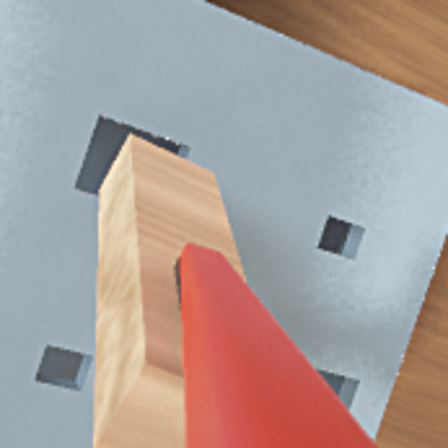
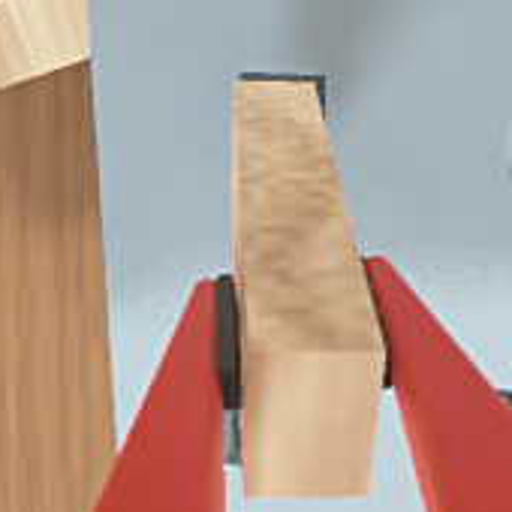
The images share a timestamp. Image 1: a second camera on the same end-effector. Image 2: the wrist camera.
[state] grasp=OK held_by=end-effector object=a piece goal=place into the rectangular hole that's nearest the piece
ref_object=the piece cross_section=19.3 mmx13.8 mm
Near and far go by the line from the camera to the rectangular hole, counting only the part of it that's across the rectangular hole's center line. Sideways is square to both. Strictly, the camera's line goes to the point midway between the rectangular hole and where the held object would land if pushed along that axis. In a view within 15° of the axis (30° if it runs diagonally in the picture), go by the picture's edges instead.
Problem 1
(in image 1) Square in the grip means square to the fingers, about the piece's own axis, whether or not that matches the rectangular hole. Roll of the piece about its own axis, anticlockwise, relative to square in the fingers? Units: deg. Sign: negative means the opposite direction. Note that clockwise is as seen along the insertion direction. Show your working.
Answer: Across its leading end, its midline runs from (114, 162) to (197, 200)
Square in the fingers, that would run from (111, 169) to (200, 193)
So it's rolled about 9° clockwise
Final answer: -9
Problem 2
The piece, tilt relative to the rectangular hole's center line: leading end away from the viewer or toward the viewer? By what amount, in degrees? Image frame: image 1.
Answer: away, 8 degrees
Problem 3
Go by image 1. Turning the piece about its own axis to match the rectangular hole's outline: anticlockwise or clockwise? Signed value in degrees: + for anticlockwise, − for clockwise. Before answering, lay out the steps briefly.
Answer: Across its leading end, its midline runs from (114, 162) to (197, 200)
Matched to the rectangular hole, that would run from (113, 165) to (199, 197)
So it's rolled about 5° clockwise
Final answer: 5
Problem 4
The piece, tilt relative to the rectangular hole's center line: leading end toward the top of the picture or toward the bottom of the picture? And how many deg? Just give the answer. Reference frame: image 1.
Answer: up, 20 degrees
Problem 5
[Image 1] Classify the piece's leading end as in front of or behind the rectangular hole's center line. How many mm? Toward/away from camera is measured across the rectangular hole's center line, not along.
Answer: behind, 2.5 mm
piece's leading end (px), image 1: (156, 181)
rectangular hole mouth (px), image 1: (133, 167)
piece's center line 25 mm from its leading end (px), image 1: (164, 238)
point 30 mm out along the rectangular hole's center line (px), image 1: (181, 187)
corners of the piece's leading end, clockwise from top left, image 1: (130, 133), (213, 173), (182, 227), (99, 190)
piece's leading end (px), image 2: (271, 132)
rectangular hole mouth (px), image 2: (282, 131)
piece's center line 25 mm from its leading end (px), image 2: (280, 199)
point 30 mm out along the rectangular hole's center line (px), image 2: (228, 180)
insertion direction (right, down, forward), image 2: [0.29, -0.26, 0.92]
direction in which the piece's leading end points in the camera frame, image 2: [-0.06, -0.40, 0.91]
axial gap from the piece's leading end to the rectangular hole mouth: 9.9 mm
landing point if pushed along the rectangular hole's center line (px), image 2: (287, 118)
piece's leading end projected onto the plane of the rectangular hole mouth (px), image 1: (142, 175)
